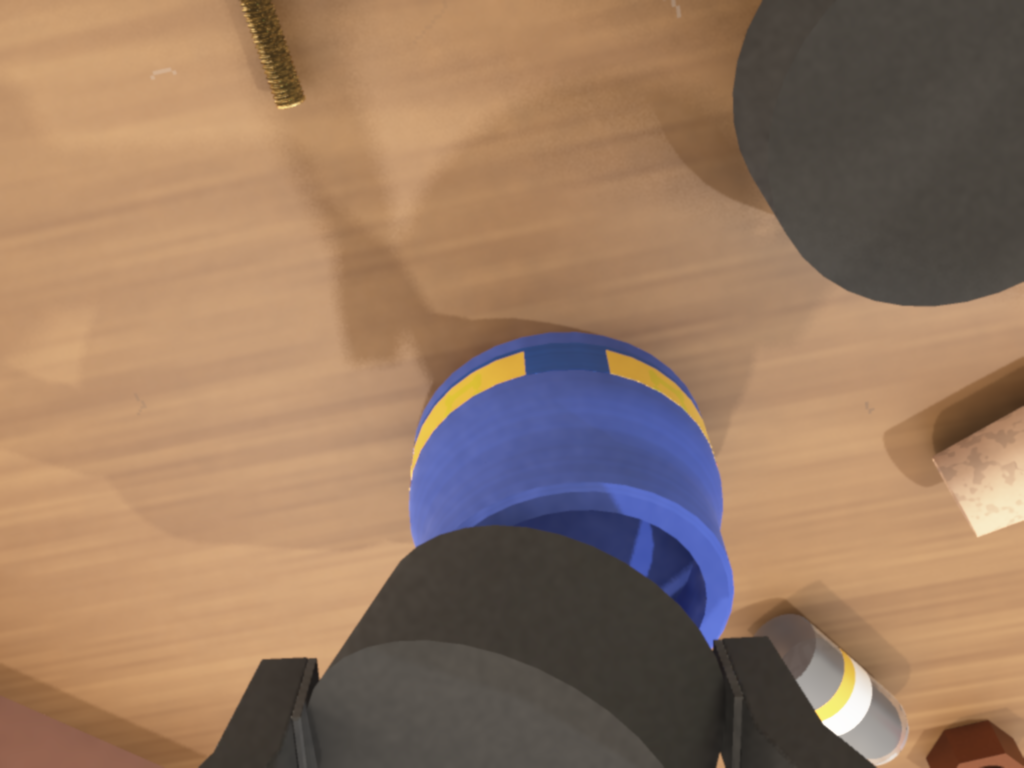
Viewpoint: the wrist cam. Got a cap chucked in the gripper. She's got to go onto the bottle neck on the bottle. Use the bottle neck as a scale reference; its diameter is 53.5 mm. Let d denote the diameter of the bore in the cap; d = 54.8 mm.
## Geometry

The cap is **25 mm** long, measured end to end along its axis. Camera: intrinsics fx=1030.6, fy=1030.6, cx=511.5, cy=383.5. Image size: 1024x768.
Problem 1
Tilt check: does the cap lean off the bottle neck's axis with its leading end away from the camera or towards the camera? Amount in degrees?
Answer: 3° away
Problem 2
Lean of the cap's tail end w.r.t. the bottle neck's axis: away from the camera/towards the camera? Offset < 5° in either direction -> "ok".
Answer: ok
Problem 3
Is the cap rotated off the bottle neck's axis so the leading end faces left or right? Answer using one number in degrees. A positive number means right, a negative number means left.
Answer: 21
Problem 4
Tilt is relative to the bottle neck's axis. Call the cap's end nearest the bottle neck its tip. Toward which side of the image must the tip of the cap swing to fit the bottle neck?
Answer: Left
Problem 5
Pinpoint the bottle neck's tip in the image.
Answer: (577, 610)
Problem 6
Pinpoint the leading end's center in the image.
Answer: (544, 670)
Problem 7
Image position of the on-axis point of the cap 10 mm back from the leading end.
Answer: (524, 718)
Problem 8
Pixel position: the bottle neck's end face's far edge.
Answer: (585, 710)
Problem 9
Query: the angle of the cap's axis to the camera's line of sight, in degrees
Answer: 50
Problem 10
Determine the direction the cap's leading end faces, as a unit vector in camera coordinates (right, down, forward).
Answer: [0.34, -0.50, 0.80]
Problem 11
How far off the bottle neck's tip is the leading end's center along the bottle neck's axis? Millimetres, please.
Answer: 13 mm
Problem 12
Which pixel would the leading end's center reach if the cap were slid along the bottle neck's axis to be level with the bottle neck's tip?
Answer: (540, 612)
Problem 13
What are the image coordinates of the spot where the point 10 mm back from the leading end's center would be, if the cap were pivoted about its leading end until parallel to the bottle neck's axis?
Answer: (548, 722)
